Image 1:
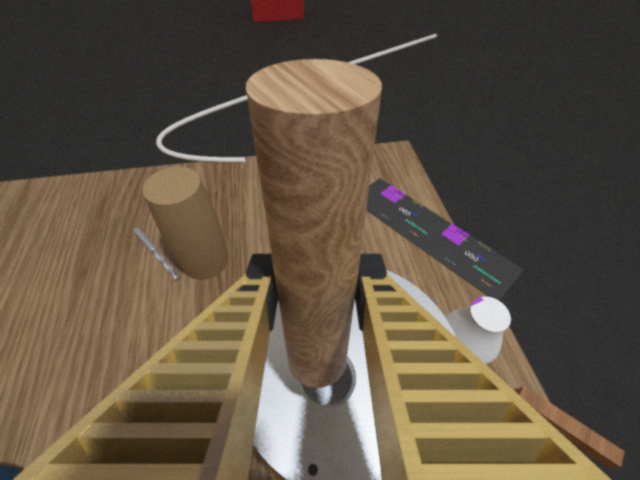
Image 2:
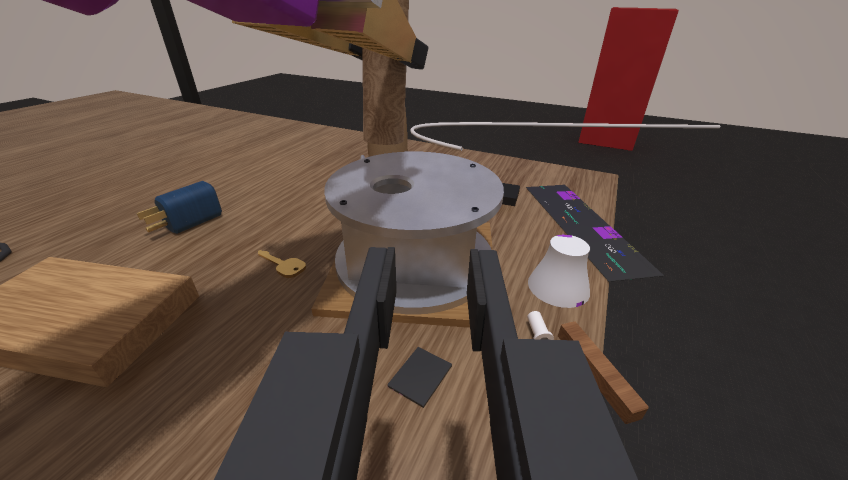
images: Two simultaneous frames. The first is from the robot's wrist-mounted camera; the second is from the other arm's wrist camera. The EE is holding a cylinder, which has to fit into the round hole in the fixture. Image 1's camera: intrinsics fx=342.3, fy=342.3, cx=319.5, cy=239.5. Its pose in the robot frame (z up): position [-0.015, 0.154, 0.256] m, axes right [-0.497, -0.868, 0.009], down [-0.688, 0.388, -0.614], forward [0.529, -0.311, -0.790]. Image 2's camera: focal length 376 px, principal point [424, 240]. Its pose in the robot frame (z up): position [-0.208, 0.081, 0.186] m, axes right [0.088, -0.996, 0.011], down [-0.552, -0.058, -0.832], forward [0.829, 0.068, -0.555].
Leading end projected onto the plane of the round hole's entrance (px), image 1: [317, 378]

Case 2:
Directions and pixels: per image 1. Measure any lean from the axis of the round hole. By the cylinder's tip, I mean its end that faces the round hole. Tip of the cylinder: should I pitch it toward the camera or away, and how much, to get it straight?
Away, 6.2°

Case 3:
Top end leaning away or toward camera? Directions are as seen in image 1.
away
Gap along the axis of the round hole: 30.6 mm
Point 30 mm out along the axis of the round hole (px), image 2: [390, 141]
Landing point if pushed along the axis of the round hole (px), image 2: [385, 182]
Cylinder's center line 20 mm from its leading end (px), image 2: [384, 107]
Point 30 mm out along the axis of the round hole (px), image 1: [328, 356]
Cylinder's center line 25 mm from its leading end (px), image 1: [317, 329]
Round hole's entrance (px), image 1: [326, 376]

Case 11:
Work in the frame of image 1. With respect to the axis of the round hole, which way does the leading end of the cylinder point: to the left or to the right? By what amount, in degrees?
0.8° right

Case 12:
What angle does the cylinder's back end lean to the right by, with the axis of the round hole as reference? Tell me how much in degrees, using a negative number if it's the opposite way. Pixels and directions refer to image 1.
-0.8
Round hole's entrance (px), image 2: [392, 183]

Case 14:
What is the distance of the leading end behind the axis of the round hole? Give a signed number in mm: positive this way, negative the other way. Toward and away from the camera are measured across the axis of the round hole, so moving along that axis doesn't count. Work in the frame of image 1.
-1.4

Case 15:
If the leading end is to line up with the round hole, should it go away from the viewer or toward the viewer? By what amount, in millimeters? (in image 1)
1.4 mm away
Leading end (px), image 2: [383, 139]
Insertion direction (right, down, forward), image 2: [-0.01, 0.83, 0.55]
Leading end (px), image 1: [317, 358]

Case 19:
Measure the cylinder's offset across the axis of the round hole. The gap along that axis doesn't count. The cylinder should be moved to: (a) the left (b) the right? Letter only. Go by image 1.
b

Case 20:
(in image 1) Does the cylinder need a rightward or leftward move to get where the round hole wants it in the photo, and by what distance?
Rightward, 4.9 mm
